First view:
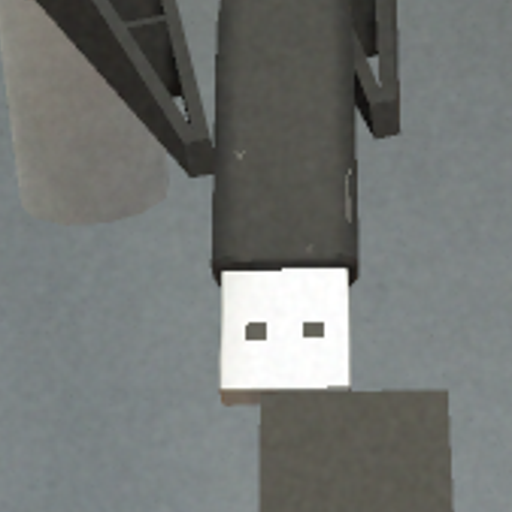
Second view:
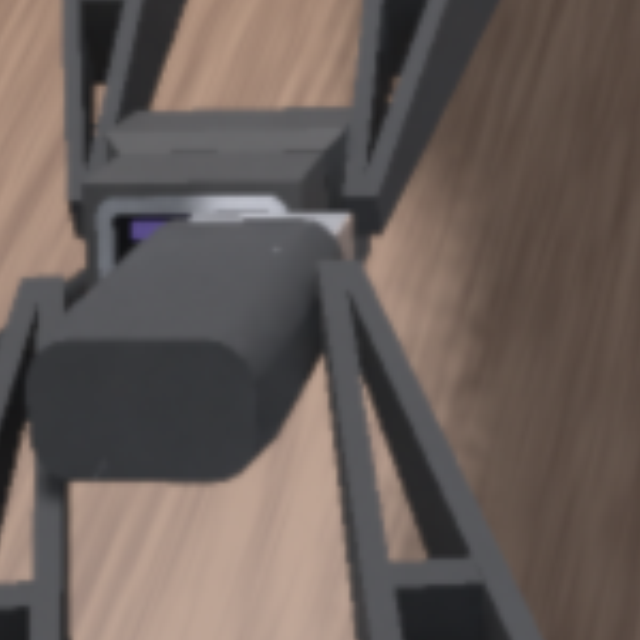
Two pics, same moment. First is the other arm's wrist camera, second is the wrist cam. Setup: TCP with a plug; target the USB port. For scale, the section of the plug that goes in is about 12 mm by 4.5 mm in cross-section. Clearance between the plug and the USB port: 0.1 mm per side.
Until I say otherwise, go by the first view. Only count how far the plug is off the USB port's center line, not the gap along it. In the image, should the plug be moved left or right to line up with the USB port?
Right
